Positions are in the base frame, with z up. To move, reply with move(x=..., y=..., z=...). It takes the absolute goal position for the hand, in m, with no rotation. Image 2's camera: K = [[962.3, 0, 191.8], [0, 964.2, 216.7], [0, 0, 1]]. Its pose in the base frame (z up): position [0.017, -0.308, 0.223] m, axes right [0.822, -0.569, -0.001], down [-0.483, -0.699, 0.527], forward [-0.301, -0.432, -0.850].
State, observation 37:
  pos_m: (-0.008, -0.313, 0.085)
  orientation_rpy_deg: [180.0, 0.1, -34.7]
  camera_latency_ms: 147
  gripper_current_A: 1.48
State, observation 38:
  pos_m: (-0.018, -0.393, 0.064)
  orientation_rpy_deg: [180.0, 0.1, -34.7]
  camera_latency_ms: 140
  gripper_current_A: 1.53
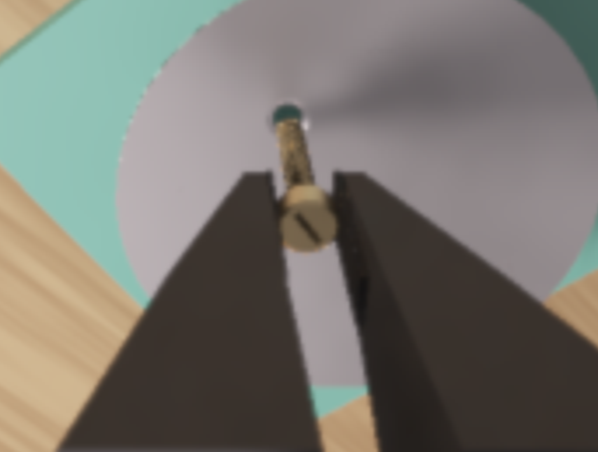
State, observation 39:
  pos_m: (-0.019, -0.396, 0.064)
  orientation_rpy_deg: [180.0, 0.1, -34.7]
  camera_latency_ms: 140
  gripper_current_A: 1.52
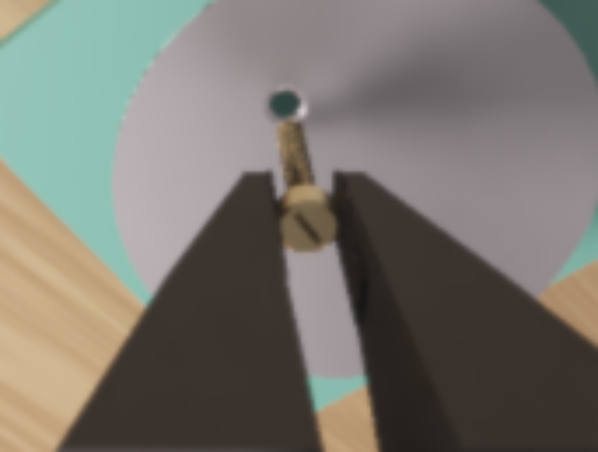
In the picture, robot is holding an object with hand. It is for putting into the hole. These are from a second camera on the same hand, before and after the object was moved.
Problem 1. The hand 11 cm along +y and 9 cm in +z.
move(x=-0.019, y=-0.286, z=0.154)
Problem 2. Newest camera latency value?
140 ms
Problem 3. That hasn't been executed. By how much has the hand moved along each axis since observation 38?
(-0.001, -0.003, 0.000)
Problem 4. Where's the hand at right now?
(-0.019, -0.396, 0.064)
